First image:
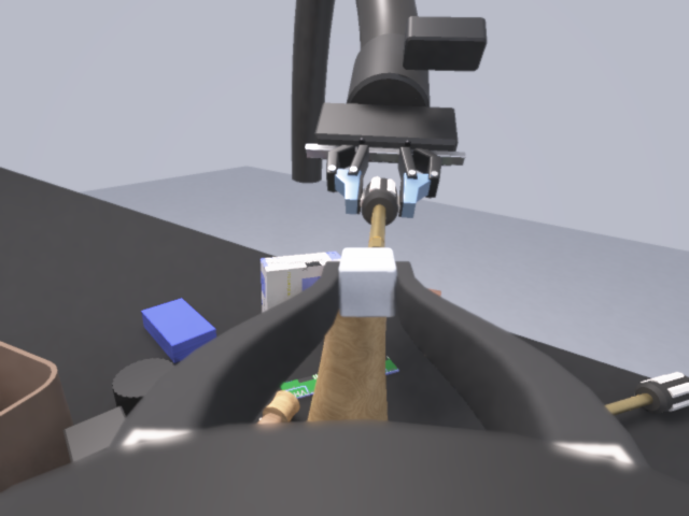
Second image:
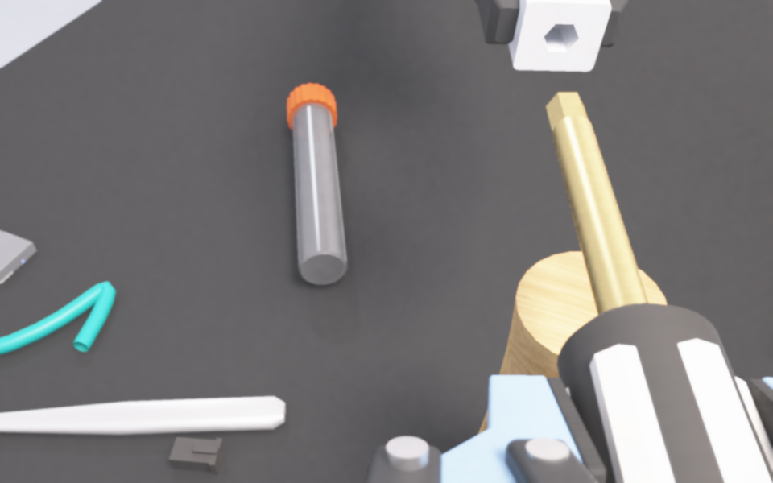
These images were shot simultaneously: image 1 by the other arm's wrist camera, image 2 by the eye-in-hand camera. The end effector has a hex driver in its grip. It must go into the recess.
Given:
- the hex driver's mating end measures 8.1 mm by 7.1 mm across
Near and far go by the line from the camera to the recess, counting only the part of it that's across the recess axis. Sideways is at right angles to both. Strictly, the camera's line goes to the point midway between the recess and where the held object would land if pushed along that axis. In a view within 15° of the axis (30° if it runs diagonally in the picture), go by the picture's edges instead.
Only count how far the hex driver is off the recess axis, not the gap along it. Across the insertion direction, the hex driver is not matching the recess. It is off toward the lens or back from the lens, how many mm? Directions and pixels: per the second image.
Toward the lens, 1.7 mm.
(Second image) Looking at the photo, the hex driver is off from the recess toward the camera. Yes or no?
Yes
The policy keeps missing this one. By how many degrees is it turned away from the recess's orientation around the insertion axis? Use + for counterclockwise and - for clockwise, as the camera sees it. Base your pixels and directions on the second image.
3°
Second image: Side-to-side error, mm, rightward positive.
-3.6 mm
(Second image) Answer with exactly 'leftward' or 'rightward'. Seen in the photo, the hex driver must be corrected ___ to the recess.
rightward
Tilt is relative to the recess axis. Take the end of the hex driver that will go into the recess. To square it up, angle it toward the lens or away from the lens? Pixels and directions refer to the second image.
Toward the lens
